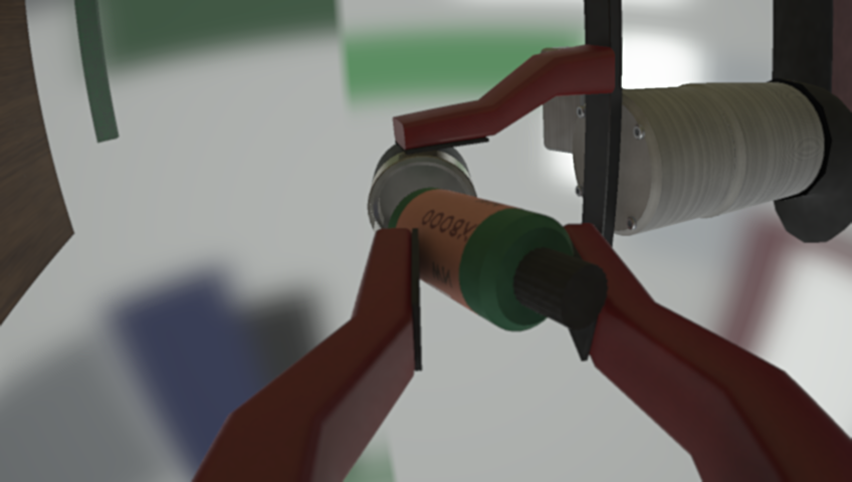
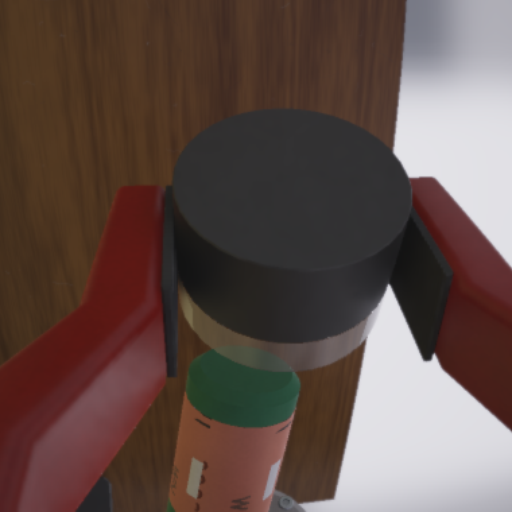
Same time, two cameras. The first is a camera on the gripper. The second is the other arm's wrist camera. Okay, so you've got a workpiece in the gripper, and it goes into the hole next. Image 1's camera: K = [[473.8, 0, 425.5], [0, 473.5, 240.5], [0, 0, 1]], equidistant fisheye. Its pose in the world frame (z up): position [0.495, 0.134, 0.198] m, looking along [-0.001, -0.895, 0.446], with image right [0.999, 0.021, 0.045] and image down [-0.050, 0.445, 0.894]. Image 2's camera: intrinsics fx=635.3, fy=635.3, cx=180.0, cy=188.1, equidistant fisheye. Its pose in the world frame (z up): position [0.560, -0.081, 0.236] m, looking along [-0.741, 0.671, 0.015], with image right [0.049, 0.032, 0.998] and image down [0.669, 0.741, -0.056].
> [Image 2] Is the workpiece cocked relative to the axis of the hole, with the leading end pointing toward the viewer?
No

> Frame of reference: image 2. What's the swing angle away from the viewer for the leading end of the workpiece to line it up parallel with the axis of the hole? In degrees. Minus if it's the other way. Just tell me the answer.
-29

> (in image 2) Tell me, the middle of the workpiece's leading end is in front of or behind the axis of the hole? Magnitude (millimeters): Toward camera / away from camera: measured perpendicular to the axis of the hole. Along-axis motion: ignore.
In front, 1 mm

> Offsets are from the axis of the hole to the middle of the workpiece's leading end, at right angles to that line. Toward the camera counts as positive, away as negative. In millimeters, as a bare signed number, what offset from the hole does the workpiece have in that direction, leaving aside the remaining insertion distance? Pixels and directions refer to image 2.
1

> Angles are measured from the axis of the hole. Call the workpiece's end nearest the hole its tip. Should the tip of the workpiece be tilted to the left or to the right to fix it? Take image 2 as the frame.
The tip should be tilted to the left.
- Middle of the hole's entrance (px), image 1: [422, 209]
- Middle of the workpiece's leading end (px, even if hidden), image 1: [424, 230]
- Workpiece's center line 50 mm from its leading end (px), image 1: [562, 288]
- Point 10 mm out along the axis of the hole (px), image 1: [423, 222]
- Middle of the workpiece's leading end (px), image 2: [246, 367]
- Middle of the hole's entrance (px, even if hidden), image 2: [280, 286]
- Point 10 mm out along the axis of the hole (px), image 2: [276, 321]
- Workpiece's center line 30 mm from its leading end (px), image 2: [223, 482]
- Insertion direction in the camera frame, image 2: [-0.04, -0.74, -0.67]
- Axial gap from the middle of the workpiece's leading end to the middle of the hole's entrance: 25 mm
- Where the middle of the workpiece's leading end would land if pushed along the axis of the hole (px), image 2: [253, 289]
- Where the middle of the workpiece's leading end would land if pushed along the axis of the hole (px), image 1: [423, 195]

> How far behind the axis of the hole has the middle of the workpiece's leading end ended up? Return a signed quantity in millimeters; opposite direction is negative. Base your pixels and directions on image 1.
-5

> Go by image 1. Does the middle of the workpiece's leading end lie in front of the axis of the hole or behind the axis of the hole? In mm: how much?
In front, 5 mm

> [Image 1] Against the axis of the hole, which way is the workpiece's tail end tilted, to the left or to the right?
Right
